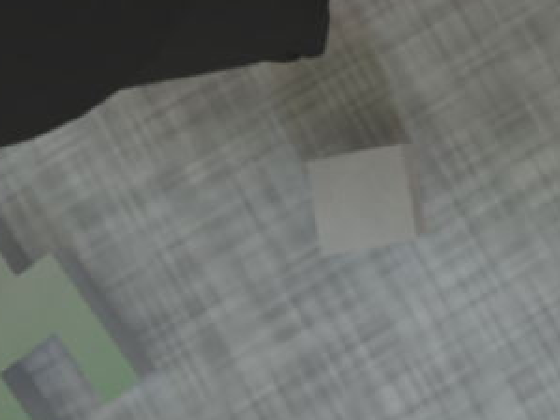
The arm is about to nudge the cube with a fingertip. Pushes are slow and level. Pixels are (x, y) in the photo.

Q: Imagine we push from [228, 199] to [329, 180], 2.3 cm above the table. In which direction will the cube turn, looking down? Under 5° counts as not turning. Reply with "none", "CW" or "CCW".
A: CW

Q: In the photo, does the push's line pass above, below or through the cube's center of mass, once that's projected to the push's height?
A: Above it

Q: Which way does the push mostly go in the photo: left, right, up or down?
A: right
